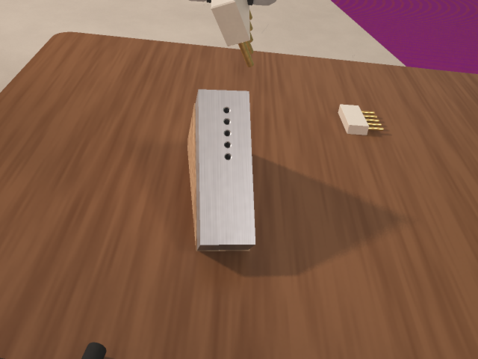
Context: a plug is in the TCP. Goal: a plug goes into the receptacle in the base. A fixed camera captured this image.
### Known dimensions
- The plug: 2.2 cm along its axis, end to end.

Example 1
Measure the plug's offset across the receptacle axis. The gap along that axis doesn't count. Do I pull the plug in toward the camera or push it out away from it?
Pull it in toward the camera, 1.3 mm.
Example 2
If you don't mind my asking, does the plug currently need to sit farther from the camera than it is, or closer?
closer
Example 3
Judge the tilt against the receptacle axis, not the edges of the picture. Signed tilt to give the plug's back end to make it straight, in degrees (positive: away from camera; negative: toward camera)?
-12°
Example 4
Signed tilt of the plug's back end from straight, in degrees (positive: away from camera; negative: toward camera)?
+12°
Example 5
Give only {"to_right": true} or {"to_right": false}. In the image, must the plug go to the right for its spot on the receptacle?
{"to_right": true}
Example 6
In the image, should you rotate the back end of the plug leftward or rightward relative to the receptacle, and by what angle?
Rightward, 32°
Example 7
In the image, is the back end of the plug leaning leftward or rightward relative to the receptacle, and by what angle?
Leftward, 32°
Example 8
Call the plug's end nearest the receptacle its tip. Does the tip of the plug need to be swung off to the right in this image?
No.
